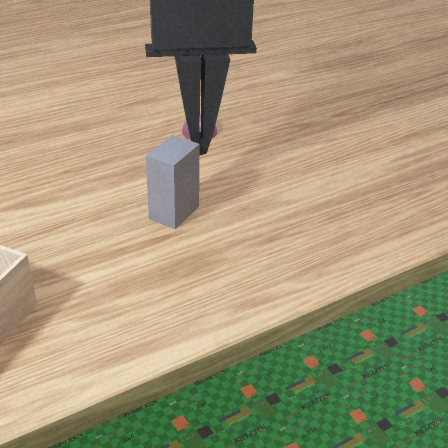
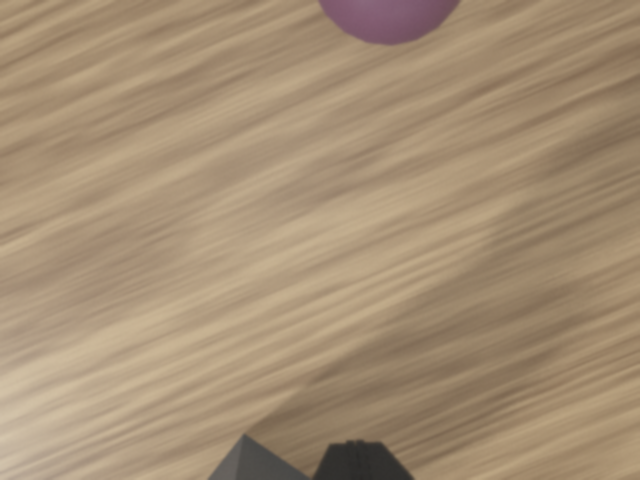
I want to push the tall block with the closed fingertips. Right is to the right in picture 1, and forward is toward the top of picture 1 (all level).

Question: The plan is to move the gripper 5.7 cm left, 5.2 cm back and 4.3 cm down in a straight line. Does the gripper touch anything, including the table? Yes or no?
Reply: Yes
